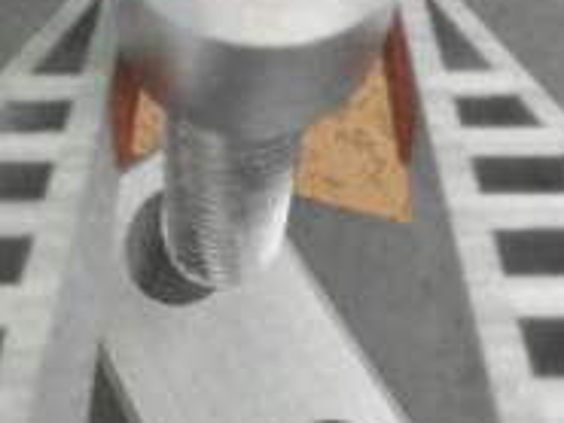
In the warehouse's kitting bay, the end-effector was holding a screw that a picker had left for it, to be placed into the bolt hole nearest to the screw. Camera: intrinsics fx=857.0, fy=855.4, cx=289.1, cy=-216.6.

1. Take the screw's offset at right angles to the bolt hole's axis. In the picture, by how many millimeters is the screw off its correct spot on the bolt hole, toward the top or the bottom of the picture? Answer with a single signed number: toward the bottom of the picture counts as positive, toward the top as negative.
+4 mm
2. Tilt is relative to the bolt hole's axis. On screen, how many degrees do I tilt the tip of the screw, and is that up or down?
4.0°, up
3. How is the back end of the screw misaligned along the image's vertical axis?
Tilted up
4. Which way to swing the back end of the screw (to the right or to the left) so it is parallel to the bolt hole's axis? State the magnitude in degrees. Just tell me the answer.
4.5° left
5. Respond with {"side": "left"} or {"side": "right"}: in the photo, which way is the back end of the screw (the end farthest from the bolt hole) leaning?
{"side": "right"}
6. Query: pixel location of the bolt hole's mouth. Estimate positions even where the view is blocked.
(181, 241)
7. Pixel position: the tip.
(222, 225)
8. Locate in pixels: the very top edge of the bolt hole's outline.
(186, 182)
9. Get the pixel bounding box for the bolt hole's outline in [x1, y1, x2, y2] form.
[125, 182, 237, 306]
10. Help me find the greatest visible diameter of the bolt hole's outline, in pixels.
125
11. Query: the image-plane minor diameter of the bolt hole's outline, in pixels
111
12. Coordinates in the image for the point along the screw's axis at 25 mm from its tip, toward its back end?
(230, 159)
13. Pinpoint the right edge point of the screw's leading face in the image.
(276, 227)
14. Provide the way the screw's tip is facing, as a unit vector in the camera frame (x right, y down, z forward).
[-0.10, 0.73, 0.67]
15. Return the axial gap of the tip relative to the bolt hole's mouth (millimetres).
25
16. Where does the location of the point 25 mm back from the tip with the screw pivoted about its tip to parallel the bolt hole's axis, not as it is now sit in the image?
(216, 171)
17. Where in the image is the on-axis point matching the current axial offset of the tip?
(171, 197)
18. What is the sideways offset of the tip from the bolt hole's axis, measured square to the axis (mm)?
10
